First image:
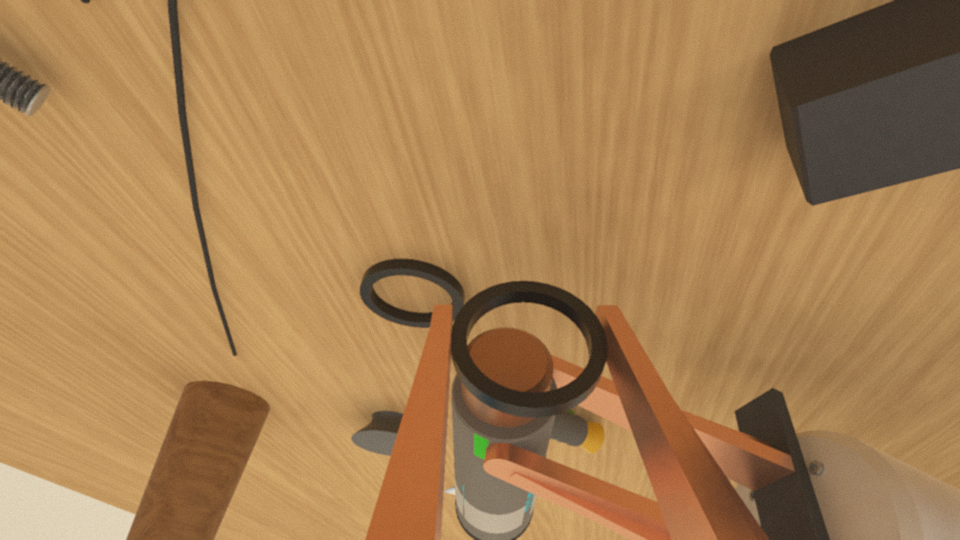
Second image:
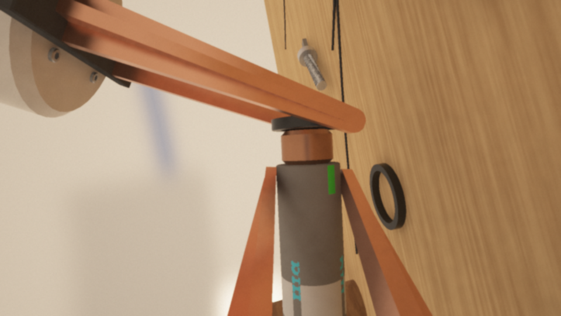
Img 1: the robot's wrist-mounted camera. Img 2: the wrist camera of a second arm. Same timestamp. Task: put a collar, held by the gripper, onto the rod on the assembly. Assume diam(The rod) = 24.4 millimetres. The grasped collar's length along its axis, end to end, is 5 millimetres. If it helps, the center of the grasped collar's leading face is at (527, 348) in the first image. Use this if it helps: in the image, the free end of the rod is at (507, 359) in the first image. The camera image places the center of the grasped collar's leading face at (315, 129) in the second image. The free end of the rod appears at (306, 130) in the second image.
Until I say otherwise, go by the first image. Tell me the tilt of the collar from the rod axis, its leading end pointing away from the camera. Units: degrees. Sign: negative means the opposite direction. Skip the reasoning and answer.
0

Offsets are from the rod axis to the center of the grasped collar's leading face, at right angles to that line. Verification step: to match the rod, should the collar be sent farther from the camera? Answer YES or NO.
NO

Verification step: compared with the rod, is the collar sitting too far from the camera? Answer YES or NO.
YES
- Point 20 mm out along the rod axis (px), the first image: (512, 310)
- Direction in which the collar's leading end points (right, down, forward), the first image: [-0.02, 0.70, 0.72]
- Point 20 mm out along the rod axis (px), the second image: (304, 88)
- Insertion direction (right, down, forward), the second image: [0.05, 1.00, 0.03]
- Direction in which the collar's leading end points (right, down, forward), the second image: [0.05, 1.00, 0.03]
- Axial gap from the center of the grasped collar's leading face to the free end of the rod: 0.4 mm
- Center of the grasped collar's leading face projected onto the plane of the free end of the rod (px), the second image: (315, 129)
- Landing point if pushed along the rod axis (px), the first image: (527, 349)
